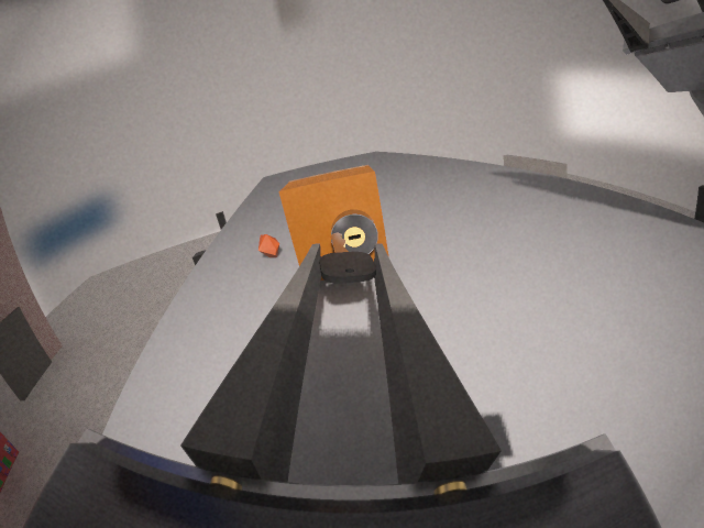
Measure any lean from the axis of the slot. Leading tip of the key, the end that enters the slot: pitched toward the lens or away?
Toward the lens
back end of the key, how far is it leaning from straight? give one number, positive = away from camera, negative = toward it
+2.6°
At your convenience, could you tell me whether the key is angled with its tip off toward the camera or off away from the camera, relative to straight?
Toward
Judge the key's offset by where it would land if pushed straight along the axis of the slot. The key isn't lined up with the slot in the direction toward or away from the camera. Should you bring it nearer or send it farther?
Farther
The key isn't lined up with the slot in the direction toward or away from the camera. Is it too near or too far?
Too near
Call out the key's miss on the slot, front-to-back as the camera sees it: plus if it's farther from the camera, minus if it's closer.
-6 mm
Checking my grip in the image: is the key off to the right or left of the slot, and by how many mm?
Left, 11 mm
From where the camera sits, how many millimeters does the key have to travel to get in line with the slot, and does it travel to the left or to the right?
11 mm, to the right
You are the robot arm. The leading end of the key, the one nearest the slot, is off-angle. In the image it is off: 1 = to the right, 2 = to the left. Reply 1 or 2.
2
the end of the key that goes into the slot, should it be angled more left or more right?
right
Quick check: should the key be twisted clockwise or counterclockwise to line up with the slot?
counterclockwise
